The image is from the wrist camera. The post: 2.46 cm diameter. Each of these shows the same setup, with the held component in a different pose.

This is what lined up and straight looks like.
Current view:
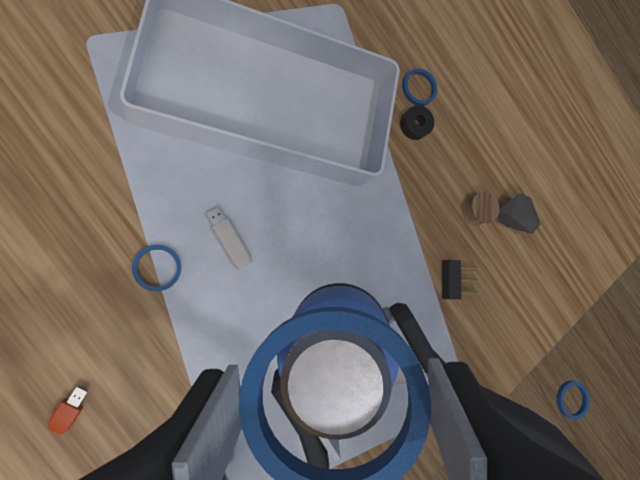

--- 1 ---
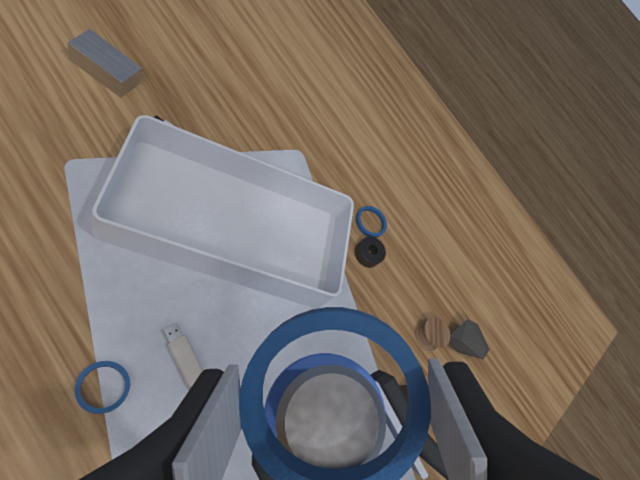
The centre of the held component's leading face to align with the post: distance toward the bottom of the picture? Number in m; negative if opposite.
+0.0055
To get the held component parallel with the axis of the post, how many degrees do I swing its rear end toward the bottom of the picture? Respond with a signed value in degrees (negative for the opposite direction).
-18.4
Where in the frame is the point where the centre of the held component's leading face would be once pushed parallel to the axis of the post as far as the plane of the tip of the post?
(331, 395)
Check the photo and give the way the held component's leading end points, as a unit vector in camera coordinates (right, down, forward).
[0.06, -0.01, 1.00]

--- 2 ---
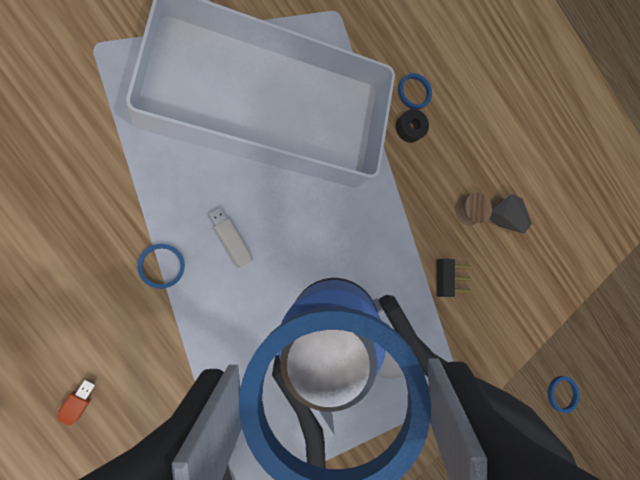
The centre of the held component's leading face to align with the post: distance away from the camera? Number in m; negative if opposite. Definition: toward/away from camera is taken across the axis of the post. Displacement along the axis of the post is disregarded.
-0.0003
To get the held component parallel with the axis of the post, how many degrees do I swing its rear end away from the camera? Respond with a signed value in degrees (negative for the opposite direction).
0.0
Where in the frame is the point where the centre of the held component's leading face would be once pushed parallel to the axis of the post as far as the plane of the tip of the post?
(336, 367)
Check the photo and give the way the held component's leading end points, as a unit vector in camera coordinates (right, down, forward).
[0.06, -0.01, 1.00]

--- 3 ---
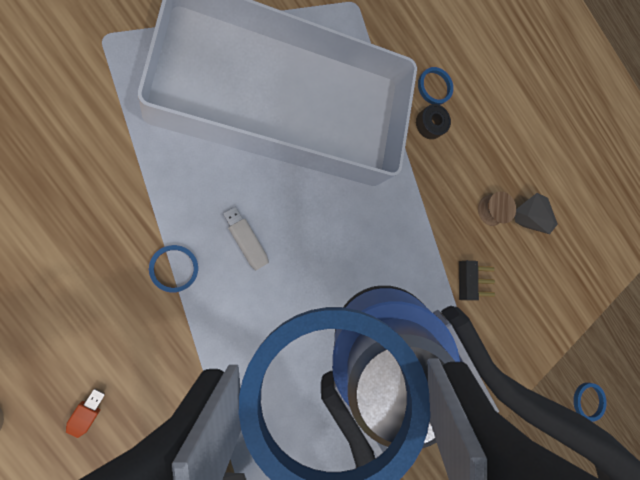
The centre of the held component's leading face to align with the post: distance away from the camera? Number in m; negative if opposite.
+0.0023
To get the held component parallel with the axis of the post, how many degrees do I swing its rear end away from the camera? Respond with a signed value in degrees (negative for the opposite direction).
+2.1
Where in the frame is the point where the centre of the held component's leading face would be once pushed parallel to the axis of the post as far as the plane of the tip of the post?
(334, 393)
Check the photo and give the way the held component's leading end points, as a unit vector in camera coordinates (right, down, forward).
[0.01, 0.04, 1.00]

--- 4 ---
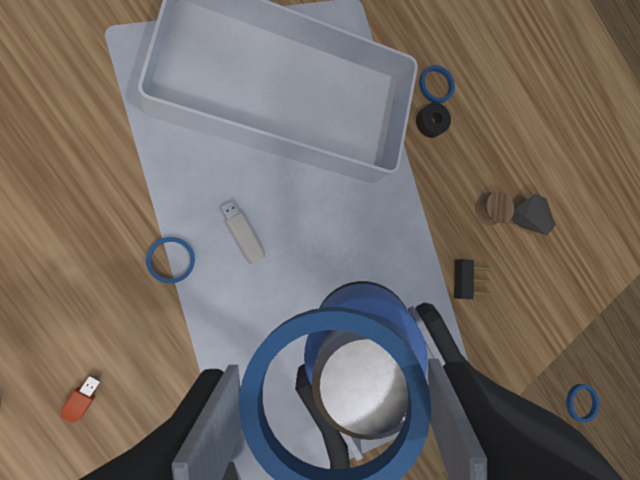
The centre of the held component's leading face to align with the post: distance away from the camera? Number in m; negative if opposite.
-0.0003
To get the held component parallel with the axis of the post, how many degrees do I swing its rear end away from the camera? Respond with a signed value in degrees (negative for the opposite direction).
+0.5
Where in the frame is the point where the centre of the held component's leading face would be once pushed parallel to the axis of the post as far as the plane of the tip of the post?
(335, 387)
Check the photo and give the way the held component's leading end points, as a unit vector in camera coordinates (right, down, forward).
[0.06, -0.01, 1.00]

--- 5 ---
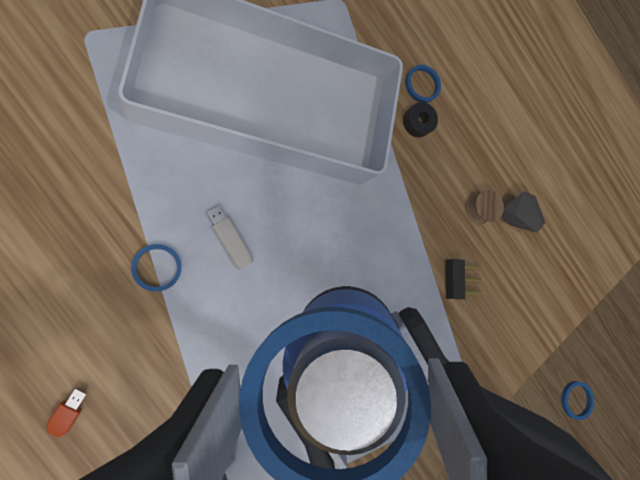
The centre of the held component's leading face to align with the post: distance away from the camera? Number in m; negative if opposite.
+0.0006
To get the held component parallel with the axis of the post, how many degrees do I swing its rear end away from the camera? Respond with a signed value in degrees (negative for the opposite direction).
0.0
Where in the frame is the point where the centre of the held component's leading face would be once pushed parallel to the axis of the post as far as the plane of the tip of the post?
(334, 396)
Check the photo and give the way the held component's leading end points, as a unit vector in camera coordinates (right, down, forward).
[0.07, -0.01, 1.00]

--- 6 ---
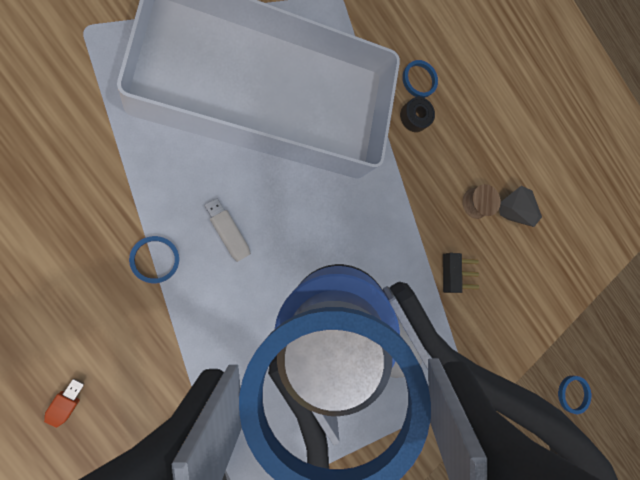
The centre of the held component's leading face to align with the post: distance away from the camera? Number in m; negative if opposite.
-0.0067
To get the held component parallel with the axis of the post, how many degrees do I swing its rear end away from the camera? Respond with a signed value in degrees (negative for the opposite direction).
0.0
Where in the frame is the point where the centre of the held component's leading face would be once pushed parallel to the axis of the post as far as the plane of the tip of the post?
(334, 393)
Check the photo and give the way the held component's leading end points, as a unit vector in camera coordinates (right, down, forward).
[0.06, -0.01, 1.00]

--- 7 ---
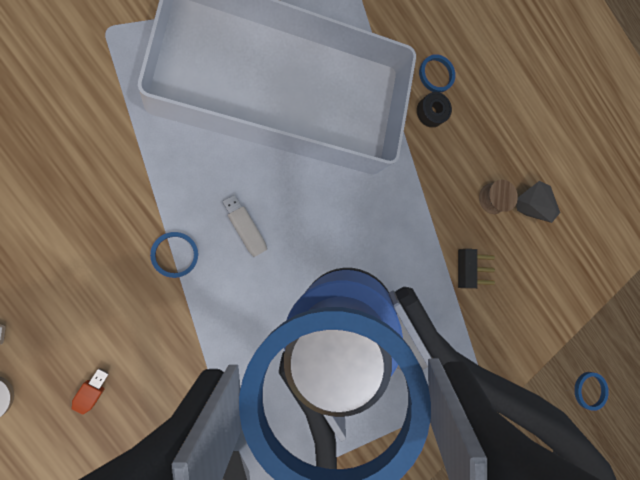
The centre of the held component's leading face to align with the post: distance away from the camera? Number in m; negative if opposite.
-0.0037
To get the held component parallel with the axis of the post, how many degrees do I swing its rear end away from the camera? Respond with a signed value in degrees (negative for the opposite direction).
+1.7
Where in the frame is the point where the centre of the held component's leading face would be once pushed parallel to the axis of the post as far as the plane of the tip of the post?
(337, 382)
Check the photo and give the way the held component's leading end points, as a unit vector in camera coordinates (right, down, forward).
[0.06, -0.01, 1.00]
